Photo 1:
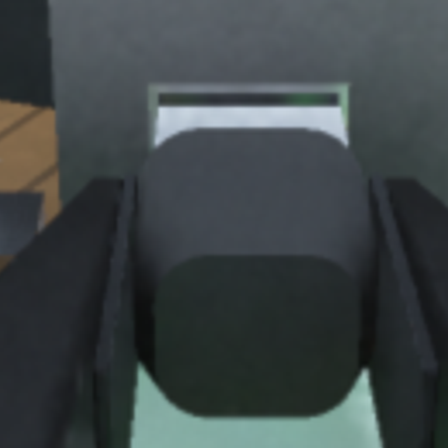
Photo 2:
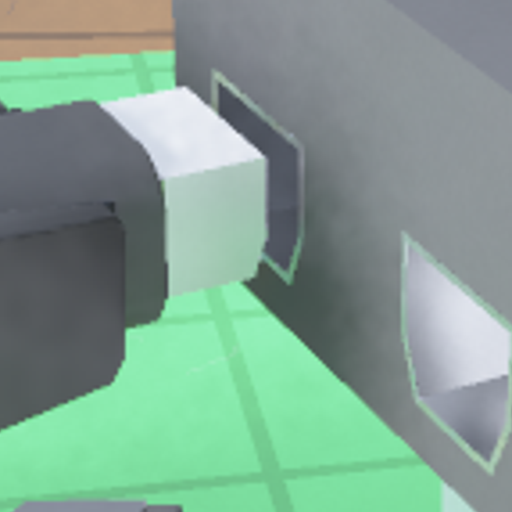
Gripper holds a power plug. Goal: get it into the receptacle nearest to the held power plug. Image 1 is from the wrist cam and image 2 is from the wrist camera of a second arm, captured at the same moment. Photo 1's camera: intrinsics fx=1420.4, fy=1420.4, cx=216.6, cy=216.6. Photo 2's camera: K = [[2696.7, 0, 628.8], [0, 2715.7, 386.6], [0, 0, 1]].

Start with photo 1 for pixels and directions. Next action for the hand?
It's lined up and straight, so guide it straight in.
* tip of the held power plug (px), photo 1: (248, 171)
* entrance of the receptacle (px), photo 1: (247, 160)
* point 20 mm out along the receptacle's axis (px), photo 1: (252, 249)
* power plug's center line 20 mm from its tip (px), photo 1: (253, 264)
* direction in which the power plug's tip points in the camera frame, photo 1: [0.00, -0.44, 0.90]
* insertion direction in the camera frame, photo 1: [0.00, -0.44, 0.90]
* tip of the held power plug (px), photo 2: (227, 186)
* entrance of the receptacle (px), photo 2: (258, 181)
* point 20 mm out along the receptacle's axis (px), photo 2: (70, 222)
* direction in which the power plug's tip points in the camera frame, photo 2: [0.84, -0.23, 0.49]
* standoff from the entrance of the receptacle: 3.3 mm
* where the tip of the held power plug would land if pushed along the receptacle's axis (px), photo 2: (258, 180)
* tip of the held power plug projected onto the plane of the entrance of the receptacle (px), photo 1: (248, 158)
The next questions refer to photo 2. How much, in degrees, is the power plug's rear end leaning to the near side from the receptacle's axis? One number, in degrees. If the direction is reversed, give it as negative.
0
